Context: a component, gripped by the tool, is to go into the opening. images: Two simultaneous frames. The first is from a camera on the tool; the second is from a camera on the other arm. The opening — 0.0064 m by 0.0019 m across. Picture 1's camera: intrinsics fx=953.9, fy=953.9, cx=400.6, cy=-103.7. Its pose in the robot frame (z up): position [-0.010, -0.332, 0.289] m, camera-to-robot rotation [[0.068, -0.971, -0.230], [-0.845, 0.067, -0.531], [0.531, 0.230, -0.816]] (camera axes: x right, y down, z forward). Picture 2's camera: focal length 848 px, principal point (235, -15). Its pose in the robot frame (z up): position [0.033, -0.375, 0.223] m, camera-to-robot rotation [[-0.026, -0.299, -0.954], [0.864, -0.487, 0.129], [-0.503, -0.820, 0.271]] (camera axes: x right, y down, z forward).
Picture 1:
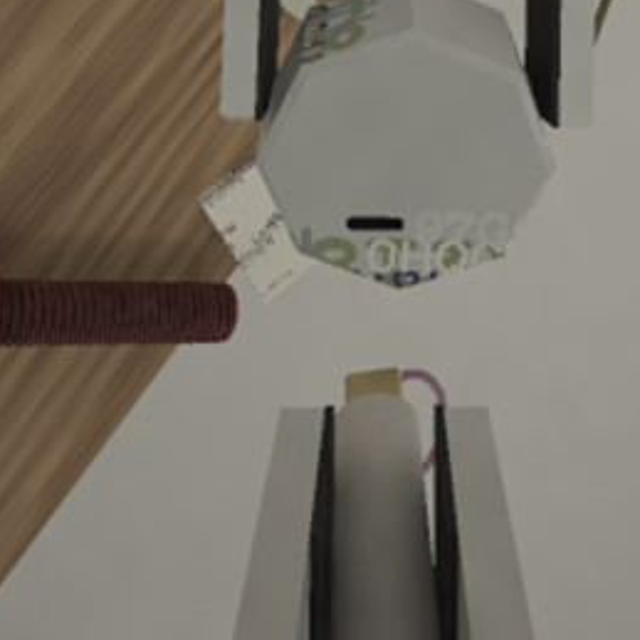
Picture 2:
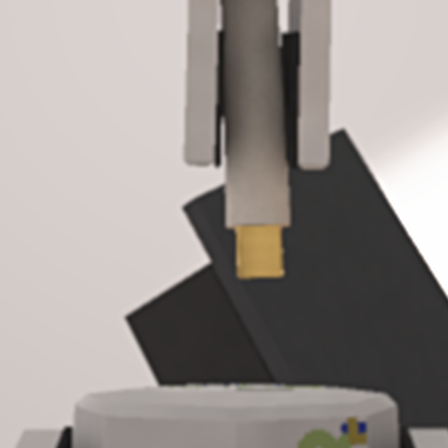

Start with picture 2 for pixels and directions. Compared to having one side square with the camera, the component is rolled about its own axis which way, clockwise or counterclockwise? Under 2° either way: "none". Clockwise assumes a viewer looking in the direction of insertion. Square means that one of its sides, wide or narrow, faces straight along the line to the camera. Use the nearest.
counterclockwise
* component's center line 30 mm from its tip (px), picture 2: (250, 45)
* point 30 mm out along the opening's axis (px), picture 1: (376, 464)
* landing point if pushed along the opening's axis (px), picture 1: (372, 289)
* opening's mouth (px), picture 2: (264, 389)
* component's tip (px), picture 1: (373, 374)
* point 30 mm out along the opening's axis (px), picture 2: (261, 119)

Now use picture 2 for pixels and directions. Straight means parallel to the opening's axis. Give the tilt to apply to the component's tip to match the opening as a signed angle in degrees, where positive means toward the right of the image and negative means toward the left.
-2°

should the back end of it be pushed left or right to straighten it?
right
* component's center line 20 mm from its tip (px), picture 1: (382, 566)

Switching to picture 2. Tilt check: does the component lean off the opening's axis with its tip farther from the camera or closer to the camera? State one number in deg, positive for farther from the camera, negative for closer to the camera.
1

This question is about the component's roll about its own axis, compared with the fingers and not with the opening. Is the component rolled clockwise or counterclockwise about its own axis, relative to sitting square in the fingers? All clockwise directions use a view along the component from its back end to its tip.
counterclockwise
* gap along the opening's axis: 12 mm

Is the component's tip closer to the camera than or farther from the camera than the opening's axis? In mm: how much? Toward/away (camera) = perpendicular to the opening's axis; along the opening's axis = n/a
farther, 9 mm
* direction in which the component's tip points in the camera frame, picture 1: [-0.06, -0.29, 0.96]
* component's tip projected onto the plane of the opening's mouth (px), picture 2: (261, 384)
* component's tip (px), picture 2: (260, 277)
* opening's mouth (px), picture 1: (375, 223)
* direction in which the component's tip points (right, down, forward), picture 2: [0.03, 0.94, -0.35]

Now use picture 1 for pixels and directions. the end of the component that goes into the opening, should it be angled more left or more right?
right

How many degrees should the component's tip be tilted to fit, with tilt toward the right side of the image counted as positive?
2°

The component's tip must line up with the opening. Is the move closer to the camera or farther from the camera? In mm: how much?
closer, 9 mm

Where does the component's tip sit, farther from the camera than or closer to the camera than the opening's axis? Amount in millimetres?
farther, 9 mm
